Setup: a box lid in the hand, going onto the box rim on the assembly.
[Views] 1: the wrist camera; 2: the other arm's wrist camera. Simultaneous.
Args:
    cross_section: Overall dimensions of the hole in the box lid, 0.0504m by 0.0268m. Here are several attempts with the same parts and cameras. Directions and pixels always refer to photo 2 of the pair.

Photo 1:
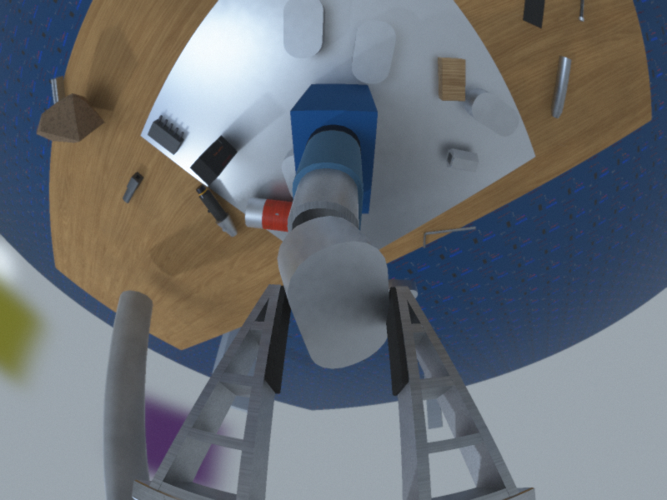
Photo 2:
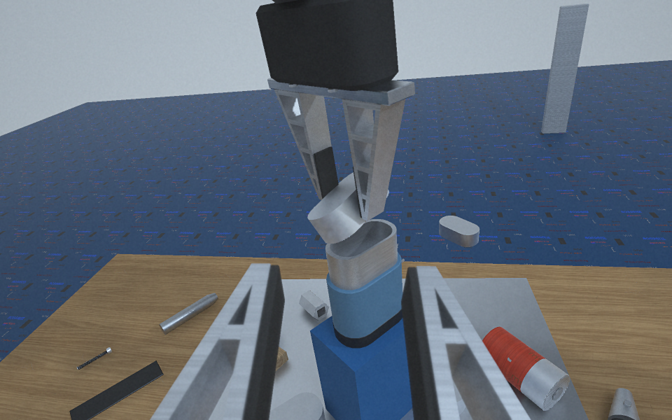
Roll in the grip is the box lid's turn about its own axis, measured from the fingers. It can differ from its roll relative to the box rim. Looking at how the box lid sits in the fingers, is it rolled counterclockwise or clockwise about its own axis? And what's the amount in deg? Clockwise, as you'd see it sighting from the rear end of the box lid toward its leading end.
counterclockwise, 10.3 deg
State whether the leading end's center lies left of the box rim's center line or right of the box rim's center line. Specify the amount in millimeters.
left, 1.3 mm
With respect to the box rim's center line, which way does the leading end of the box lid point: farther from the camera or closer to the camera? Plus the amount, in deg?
closer, 7.7 deg
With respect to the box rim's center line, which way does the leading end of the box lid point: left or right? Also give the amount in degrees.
right, 26.4 deg
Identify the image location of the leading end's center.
[357, 215]
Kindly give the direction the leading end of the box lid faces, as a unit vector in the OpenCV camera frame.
[0.54, 0.78, 0.31]
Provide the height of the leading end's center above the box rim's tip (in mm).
15.1 mm

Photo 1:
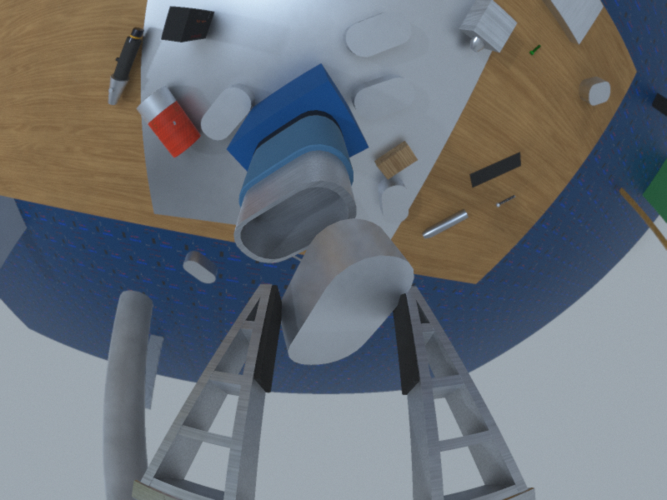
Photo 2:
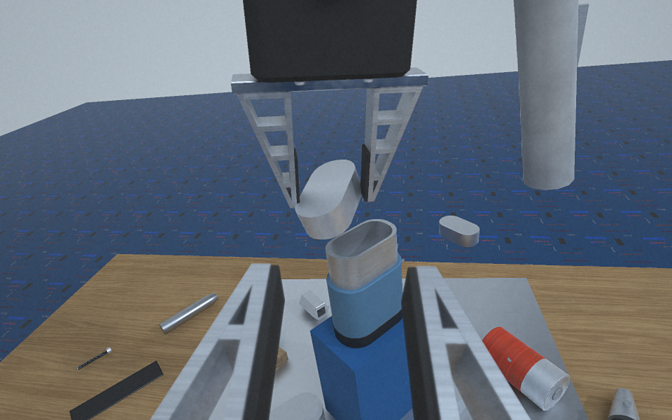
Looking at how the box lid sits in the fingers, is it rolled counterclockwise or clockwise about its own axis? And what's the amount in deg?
clockwise, 28.3 deg
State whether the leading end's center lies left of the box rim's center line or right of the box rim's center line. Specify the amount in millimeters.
left, 14.2 mm
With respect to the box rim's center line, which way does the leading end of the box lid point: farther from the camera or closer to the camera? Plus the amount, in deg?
farther, 9.0 deg
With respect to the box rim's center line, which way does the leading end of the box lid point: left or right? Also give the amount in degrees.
right, 12.5 deg
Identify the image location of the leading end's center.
[335, 208]
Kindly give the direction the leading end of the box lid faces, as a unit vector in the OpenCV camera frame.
[0.32, 0.73, 0.60]
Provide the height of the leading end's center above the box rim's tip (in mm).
17.6 mm

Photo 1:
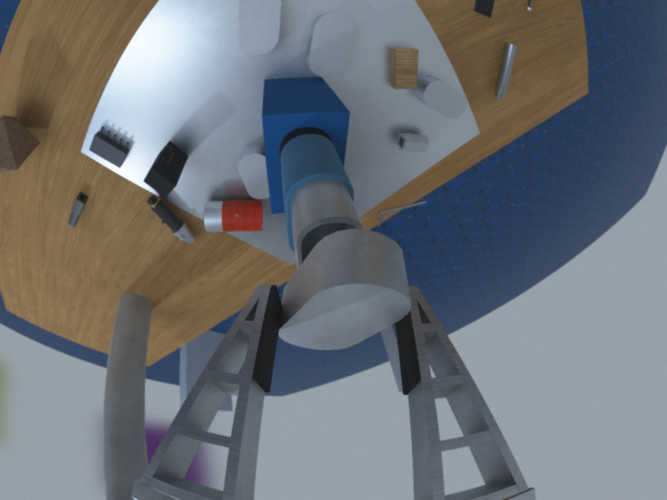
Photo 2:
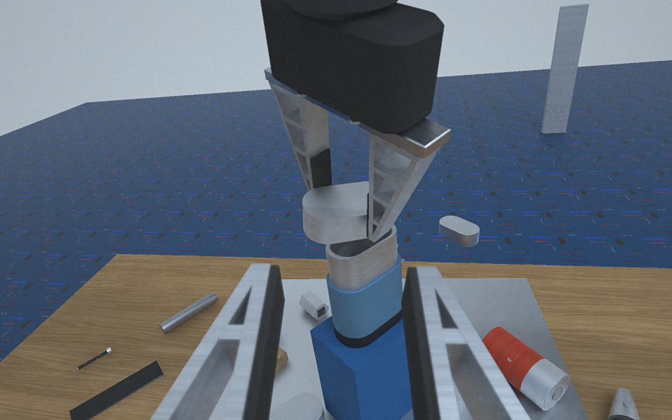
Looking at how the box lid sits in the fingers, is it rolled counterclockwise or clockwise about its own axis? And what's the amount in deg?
clockwise, 29.1 deg
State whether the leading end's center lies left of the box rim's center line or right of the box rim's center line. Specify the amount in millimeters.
left, 7.4 mm
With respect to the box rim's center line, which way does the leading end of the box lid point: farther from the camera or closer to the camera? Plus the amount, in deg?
farther, 10.3 deg
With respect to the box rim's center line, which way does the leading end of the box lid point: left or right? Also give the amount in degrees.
left, 8.5 deg
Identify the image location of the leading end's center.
[347, 223]
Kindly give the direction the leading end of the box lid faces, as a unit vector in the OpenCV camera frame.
[-0.04, 0.77, 0.64]
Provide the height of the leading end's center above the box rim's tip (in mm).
15.9 mm
